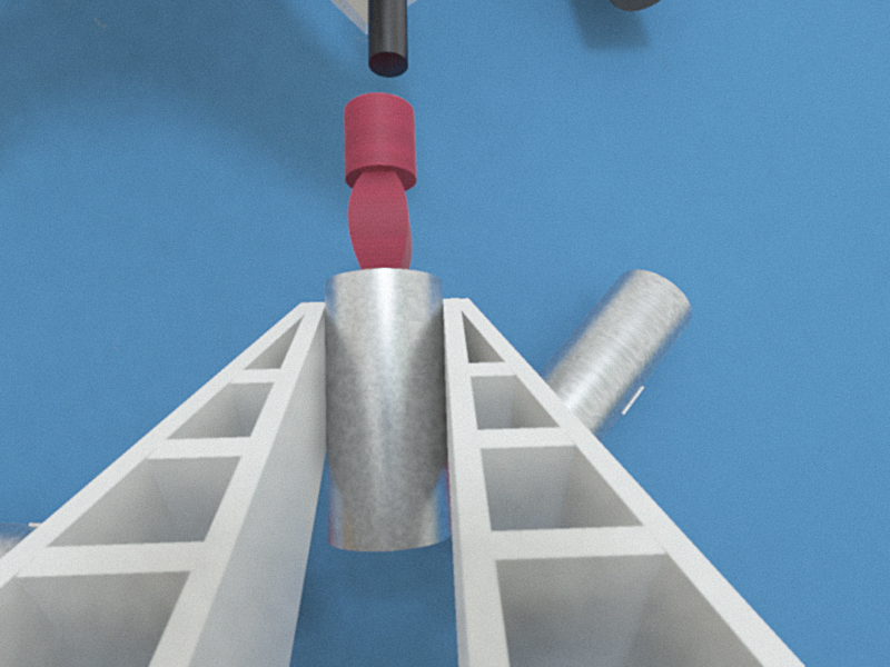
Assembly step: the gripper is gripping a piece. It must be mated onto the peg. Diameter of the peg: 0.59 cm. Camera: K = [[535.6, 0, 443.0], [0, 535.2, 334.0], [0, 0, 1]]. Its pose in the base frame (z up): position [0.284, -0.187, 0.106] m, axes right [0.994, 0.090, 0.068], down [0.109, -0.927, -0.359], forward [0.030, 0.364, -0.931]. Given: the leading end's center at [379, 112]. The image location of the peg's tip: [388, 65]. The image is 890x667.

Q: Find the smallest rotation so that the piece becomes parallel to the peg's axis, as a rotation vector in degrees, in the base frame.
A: [-1, 0, -1]

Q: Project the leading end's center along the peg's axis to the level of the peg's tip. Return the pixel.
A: [378, 79]

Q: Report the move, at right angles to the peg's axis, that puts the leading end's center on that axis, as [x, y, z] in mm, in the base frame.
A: [1.6, -0.5, 3.3]

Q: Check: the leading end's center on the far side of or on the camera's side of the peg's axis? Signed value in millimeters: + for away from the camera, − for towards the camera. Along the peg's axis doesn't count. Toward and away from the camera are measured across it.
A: +3.4

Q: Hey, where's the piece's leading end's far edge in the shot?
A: [379, 130]

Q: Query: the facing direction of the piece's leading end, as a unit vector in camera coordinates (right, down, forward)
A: [-0.04, -0.99, 0.14]

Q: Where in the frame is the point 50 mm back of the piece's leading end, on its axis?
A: [388, 449]

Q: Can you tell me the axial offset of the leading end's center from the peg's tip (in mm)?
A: 5.5 mm

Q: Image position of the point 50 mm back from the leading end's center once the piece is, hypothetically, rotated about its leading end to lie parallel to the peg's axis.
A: [383, 449]

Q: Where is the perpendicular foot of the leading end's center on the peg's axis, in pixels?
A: [388, 99]

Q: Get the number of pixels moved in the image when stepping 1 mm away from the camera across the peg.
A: 4.5

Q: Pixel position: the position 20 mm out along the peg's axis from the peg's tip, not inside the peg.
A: [390, 193]

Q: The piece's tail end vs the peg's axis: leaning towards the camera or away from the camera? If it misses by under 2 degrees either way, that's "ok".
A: ok

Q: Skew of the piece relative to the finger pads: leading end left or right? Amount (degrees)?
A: Left, 1 degree

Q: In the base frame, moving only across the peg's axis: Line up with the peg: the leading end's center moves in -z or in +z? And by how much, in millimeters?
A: +z, 3.3 mm

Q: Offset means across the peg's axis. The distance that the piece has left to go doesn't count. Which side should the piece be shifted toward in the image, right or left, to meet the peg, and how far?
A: Right, 1.4 mm

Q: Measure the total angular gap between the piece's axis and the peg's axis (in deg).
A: 1 degree
